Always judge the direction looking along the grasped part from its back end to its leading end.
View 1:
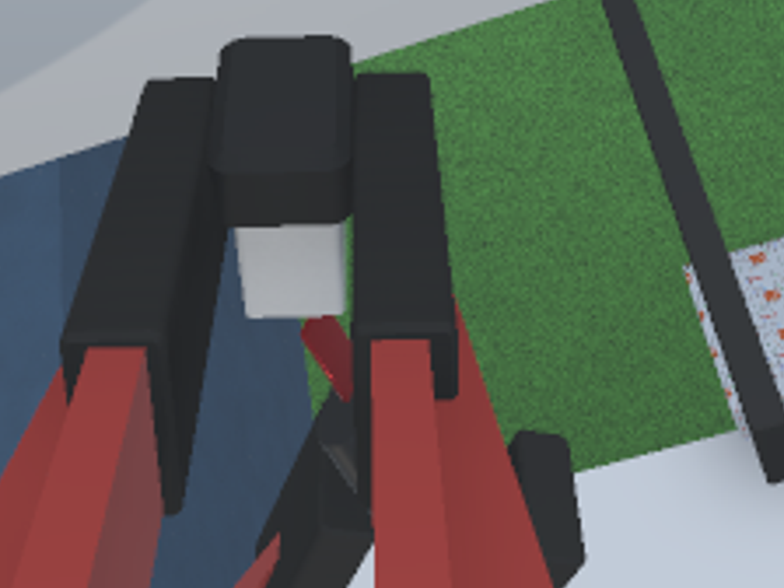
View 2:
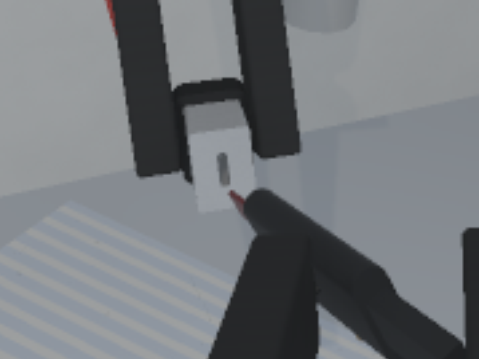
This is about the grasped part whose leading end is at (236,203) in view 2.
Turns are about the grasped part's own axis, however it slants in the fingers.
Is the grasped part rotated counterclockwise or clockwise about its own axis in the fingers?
counterclockwise
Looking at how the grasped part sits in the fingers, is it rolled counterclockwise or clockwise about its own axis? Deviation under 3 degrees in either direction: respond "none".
counterclockwise
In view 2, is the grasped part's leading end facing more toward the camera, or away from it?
away
